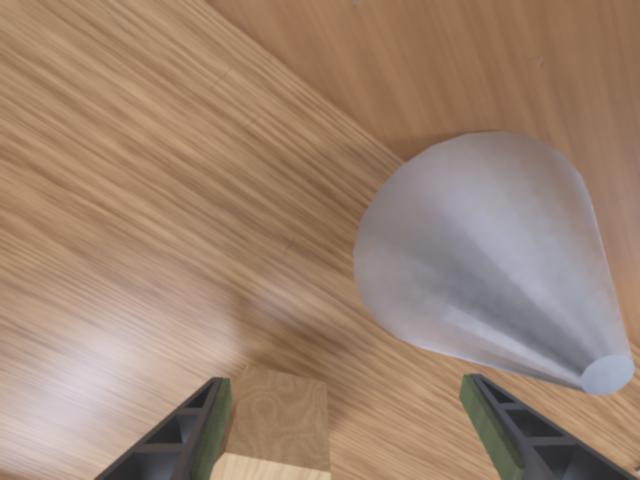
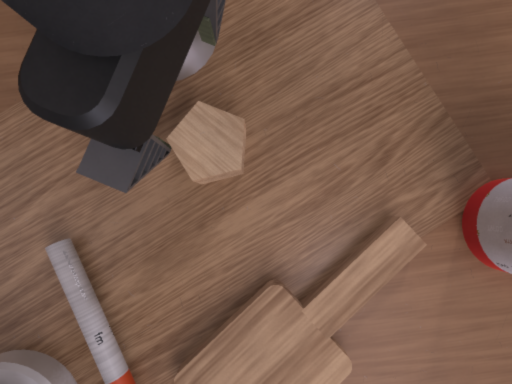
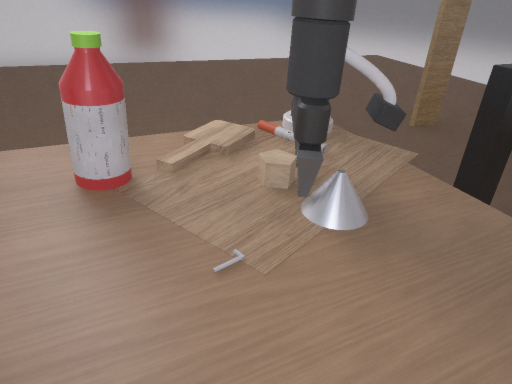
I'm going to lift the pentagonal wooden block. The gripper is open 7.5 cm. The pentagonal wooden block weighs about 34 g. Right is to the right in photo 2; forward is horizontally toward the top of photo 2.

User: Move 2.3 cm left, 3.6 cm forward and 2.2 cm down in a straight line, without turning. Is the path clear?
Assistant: No.
